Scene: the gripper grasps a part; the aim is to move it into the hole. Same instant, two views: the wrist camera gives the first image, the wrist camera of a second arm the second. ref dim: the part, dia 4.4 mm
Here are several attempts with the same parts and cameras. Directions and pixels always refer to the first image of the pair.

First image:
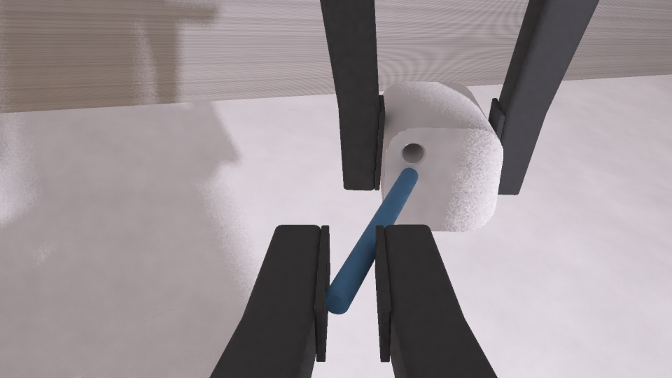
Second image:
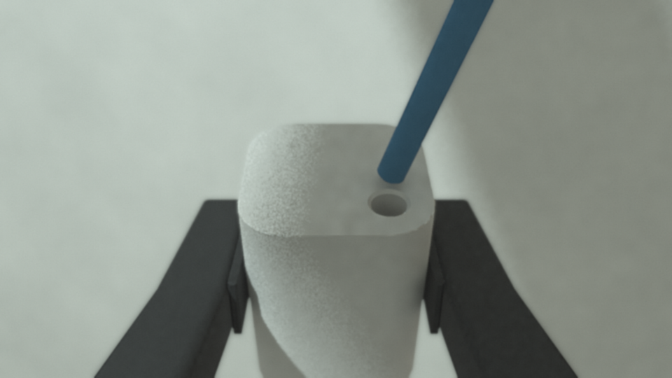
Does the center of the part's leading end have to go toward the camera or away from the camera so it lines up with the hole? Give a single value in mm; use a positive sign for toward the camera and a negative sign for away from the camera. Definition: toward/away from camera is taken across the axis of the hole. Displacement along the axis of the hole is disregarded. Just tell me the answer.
5.1
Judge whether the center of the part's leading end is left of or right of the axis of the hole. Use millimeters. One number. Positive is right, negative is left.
-1.8
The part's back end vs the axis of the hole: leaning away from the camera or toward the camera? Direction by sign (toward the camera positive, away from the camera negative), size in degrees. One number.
9
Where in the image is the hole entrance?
[413, 154]

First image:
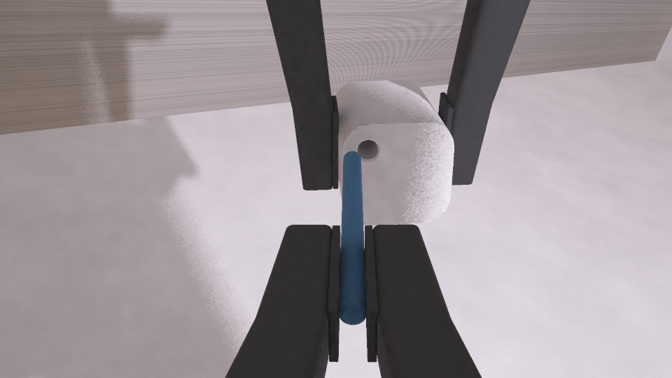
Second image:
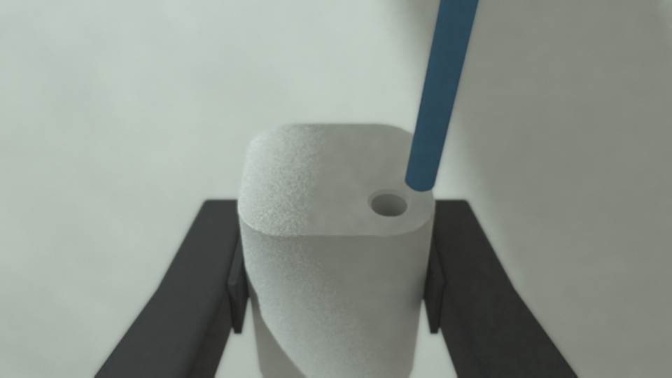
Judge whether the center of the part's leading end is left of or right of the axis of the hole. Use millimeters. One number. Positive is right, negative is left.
-4.3
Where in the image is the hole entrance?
[368, 150]
